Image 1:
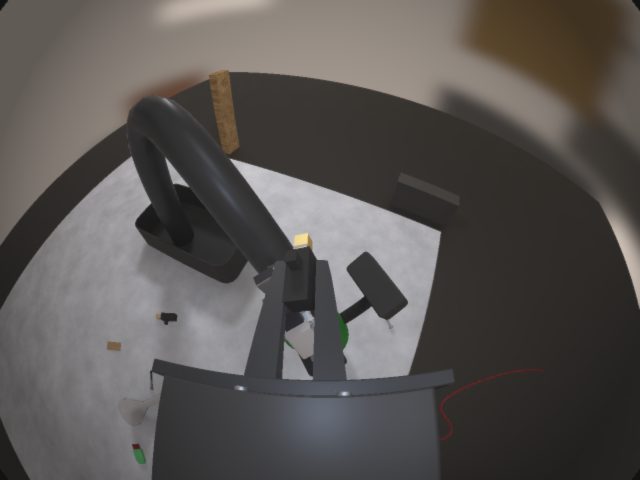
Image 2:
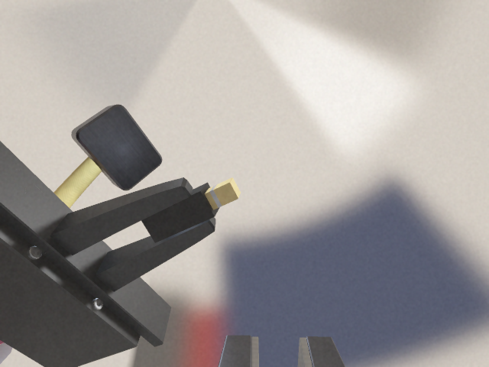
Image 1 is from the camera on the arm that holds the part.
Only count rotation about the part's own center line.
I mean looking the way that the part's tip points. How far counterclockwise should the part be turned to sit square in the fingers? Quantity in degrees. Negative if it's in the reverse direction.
-16
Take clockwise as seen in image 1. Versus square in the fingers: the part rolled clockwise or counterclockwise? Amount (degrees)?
Counterclockwise, 16°
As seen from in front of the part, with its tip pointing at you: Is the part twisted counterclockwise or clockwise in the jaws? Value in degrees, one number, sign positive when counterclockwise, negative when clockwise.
-16
